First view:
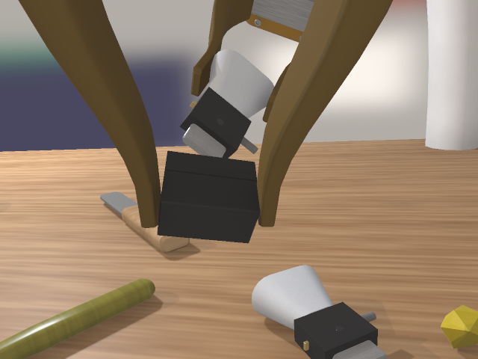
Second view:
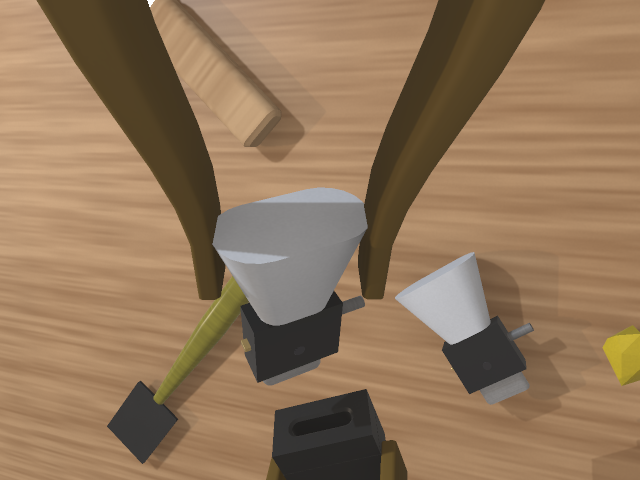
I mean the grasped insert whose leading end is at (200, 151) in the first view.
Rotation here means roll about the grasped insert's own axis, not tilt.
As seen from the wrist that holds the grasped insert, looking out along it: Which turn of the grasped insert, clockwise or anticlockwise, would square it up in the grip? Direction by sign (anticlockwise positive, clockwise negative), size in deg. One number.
-24.0
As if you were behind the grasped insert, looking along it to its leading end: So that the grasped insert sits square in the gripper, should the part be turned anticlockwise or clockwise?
Clockwise
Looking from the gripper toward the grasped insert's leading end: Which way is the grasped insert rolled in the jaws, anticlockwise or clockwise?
Anticlockwise
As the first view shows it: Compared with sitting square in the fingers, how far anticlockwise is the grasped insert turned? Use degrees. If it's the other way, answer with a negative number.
-24.0
